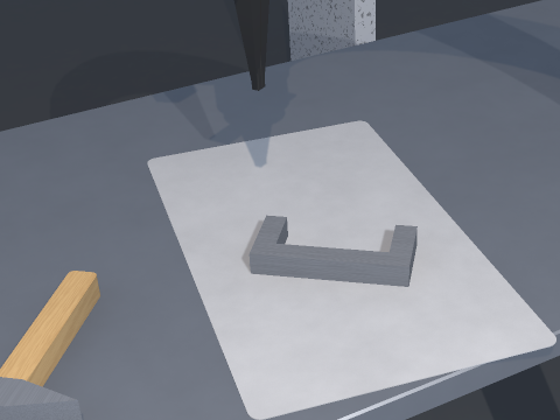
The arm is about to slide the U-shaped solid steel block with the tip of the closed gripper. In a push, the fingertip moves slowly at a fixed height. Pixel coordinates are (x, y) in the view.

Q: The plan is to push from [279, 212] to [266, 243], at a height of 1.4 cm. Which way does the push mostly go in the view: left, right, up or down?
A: down

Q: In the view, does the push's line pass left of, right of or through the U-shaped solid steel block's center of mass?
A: Left of it

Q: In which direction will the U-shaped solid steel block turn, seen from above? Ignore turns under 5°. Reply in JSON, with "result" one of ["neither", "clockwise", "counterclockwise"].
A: {"result": "counterclockwise"}
